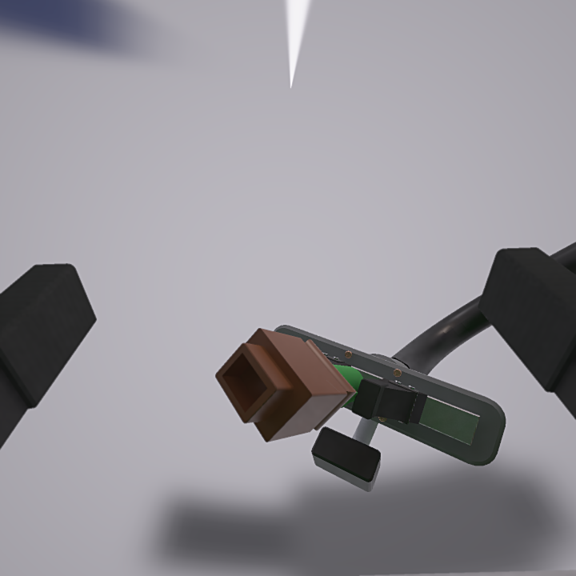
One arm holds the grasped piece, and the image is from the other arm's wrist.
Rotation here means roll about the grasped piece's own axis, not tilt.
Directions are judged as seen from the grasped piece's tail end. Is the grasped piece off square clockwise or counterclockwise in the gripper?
counterclockwise
